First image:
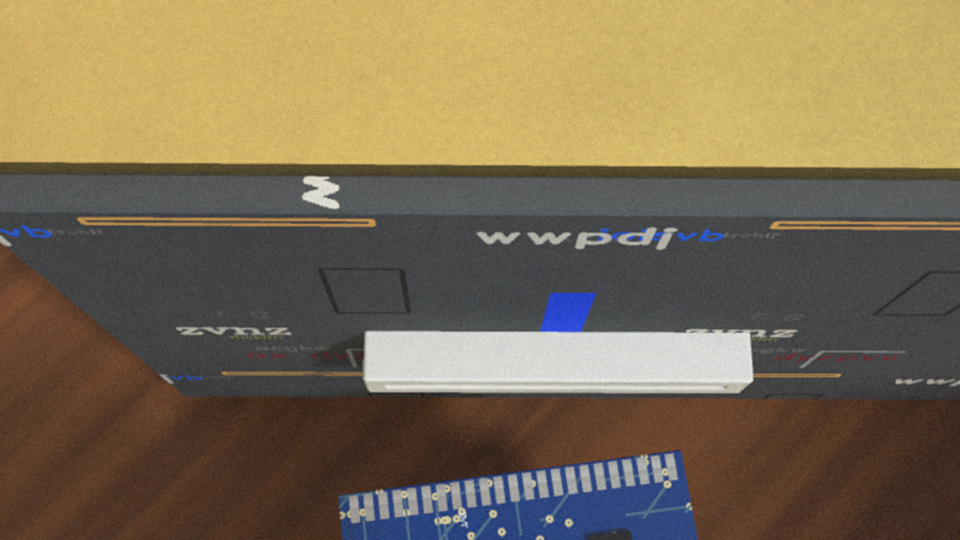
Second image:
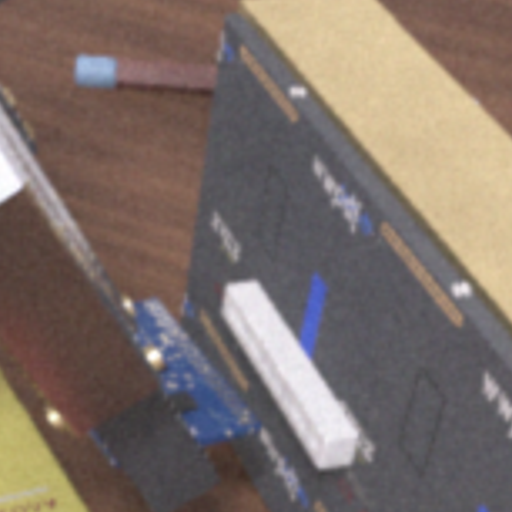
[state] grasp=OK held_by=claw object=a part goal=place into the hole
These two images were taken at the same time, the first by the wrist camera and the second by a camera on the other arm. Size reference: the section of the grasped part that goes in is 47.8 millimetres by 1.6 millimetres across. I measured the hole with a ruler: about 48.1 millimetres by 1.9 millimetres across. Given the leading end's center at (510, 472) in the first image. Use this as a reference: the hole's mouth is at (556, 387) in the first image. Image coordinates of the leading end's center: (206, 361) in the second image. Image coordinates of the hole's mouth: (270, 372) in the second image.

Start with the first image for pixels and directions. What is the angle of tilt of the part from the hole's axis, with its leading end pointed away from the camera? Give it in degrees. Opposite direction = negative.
-1
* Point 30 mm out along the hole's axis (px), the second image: (138, 391)
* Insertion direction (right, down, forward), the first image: [0.00, -0.95, 0.31]
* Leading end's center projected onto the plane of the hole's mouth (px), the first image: (509, 387)
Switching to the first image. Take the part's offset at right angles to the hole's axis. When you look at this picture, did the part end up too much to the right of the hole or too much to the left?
left
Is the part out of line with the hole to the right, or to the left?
left
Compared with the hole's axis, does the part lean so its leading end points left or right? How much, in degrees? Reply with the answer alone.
Left, 8°
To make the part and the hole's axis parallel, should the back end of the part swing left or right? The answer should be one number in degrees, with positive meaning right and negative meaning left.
-8
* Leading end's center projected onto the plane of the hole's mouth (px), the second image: (258, 353)
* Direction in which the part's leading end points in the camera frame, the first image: [-0.13, -0.94, 0.30]
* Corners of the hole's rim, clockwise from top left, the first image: (387, 385), (725, 386), (722, 389), (388, 388)
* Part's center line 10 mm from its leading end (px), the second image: (165, 371)
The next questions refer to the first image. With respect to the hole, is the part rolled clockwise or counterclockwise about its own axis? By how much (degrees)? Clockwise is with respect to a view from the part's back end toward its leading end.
Counterclockwise, 1°
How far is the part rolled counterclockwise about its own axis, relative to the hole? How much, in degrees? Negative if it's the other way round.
1
